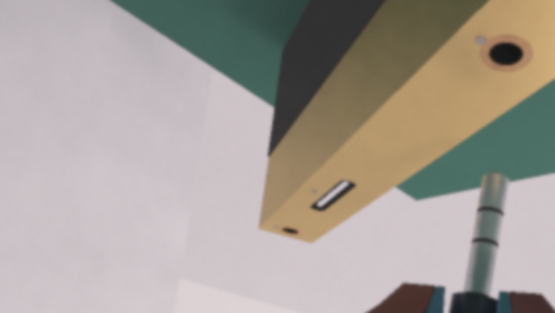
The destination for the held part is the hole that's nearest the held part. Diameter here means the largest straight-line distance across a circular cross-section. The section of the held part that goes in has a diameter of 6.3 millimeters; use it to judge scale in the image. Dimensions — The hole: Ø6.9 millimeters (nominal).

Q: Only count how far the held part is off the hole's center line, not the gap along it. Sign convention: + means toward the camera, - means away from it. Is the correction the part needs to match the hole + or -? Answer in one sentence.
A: The correction is +.

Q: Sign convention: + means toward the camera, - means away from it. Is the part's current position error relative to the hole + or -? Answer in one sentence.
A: The error is -.

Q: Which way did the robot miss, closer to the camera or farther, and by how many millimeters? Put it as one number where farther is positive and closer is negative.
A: +22 mm

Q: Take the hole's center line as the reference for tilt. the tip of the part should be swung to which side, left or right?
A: left

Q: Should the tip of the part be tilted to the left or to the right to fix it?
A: The tip should be tilted to the left.

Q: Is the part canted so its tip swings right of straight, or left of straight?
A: Right
